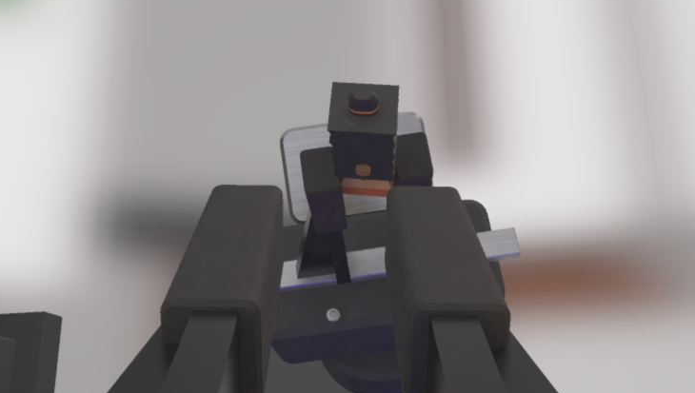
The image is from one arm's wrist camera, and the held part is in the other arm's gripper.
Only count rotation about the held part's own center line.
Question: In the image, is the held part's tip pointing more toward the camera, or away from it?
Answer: toward
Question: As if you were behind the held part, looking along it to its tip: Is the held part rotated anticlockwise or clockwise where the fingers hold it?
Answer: anticlockwise
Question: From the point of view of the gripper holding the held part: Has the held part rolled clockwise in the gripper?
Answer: no
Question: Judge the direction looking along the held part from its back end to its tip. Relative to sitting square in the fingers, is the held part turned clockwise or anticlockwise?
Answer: anticlockwise
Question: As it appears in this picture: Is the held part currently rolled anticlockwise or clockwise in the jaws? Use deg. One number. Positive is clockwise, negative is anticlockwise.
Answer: 13
